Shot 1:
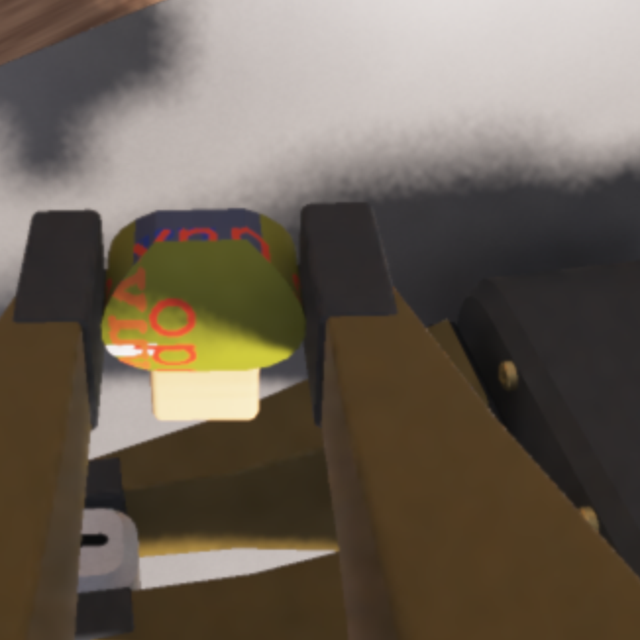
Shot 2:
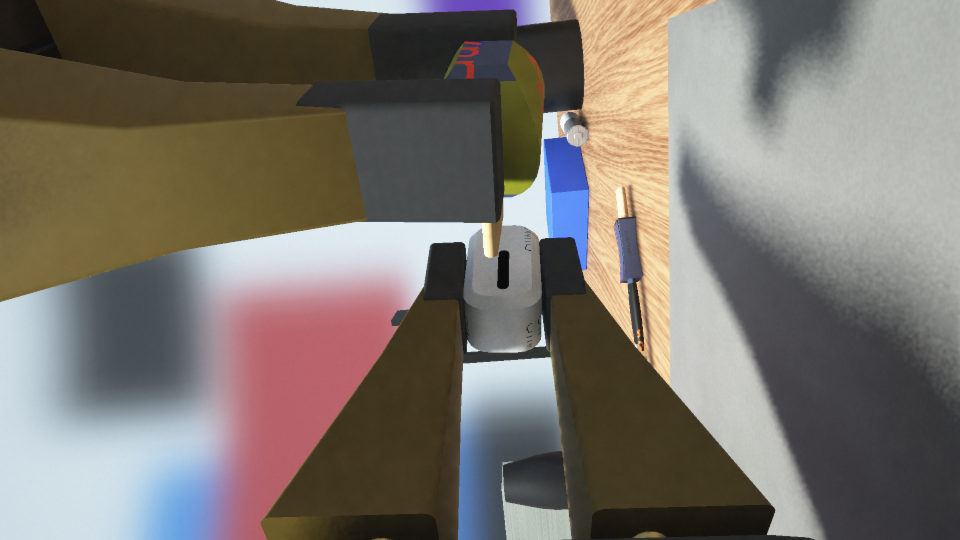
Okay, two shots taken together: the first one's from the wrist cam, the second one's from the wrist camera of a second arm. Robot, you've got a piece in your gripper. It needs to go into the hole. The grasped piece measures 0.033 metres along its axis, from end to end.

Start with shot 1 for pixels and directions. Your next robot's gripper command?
Turn the piece 3.5 degrees counterclockwise, as seen from its rear end. Move the piece 24.1 mm left and 1.1 mm away from the camera. Then guide it straight in.
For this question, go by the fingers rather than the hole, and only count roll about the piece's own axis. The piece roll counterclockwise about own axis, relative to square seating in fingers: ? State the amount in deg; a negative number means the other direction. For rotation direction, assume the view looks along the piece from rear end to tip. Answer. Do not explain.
0.0
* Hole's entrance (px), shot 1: (59, 541)
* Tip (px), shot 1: (205, 414)
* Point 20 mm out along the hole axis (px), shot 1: (47, 450)
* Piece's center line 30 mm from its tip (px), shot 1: (201, 245)
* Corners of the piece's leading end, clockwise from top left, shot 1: (156, 409), (253, 408), (254, 418), (155, 420)
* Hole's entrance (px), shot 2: (503, 268)
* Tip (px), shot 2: (494, 234)
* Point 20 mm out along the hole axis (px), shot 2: (500, 197)
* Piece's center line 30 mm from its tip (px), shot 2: (486, 73)
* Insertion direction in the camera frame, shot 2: [0.06, 0.80, 0.59]
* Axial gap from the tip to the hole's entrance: 25.9 mm
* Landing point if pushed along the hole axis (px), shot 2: (499, 336)
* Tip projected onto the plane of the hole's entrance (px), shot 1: (207, 535)
